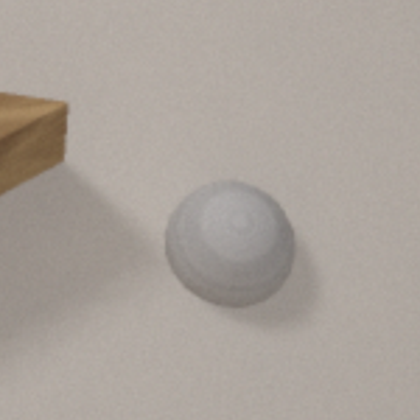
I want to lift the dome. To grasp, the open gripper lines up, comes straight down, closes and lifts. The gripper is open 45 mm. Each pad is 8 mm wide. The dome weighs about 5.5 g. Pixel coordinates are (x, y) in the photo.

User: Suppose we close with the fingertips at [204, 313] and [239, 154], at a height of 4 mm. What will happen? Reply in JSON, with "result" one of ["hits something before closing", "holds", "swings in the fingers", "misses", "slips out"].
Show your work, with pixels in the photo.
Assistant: Way in: clear.
The fingers overlap it by 13 mm from their tips.
Width at the pads: 31 mm
Once gripped, the pads press on it about 15° from head-on.
Weight: about 5.5 g
Center of mass: [233, 236], 3 mm horizontally from the middle of where it's gripped
The pads can hold that.
Answer: {"result": "holds"}
